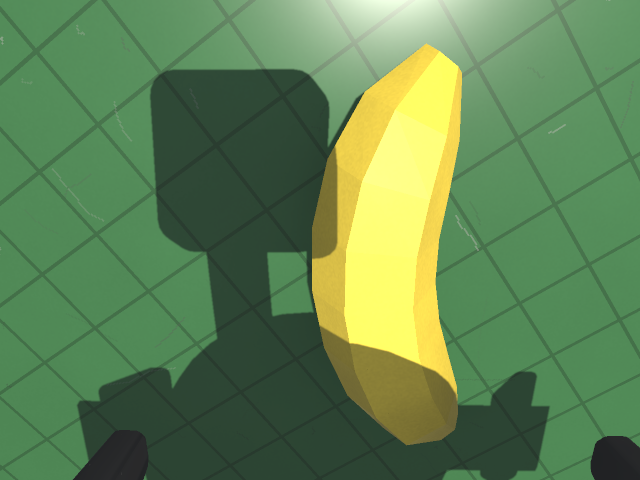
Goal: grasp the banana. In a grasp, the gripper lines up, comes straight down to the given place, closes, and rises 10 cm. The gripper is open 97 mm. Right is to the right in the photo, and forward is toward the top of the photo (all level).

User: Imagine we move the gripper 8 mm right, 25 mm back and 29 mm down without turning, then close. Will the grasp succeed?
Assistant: No

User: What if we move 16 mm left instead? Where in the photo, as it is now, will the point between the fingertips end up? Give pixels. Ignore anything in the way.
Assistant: (296, 450)

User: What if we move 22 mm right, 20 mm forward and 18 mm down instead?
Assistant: (457, 327)

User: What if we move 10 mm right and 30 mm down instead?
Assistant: (398, 368)

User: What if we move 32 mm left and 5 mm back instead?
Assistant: (224, 468)

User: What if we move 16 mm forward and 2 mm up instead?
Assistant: (372, 397)
